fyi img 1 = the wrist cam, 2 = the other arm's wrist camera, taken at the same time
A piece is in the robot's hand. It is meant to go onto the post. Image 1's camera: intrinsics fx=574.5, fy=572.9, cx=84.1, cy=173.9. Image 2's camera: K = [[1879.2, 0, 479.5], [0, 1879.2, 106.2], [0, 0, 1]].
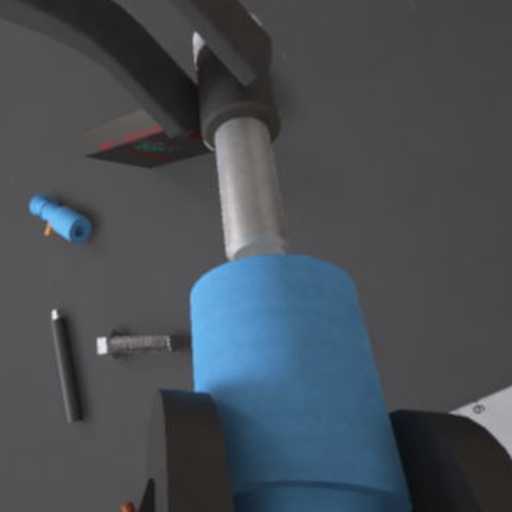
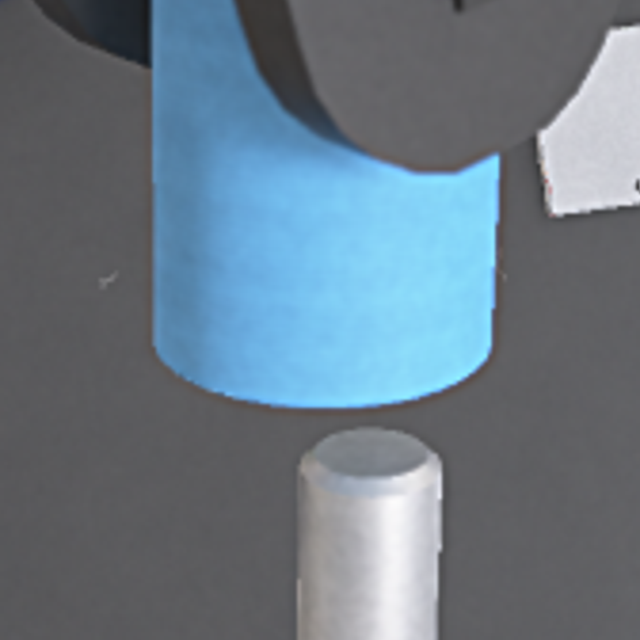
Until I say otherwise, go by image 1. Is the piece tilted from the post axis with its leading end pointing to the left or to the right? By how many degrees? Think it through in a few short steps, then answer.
Leading end at x=269, y=295
20 mm back along its center line: x=297, y=477
If it were straight, that would be at x=297, y=477
The difference has a component of 0.0 px to the right
At about 10.77 px/mm, that's 0.0 / 10.77 = 0.0 mm
Its back end leans asin(0.0 / 20) = 0° that way
Final answer: 0 degrees

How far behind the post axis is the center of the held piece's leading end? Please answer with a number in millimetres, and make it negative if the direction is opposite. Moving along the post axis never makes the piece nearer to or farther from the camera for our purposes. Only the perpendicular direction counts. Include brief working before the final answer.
Image 1: leading end at x=269, y=295, post at x=258, y=257
Image 2: leading end at x=323, y=341, post at x=371, y=453
Let g be the gap along the axis, d the offset away from image 1's camera, and s the offset to the right in image 1
s ≈ 0.7 mm
In image 1 it looks 4.7 mm out along the axis: 0.84 g + 0.54 d = 4.7
In image 2 it looks -2.9 mm across the axis (right is positive): 0.56 d - 0.83 s = -2.9
Solving: g = 8.3 mm, d = -4.1 mm
Final answer: -4.1
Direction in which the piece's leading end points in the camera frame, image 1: [0.08, -0.75, 0.66]
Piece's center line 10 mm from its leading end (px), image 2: x=327, y=172
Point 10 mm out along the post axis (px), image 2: x=375, y=294
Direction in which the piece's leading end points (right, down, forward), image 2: [-0.04, 0.97, 0.26]
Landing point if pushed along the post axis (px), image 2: x=321, y=475
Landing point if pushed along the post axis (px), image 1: x=261, y=239

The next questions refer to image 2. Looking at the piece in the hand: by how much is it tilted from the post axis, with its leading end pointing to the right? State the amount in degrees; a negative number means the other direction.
0
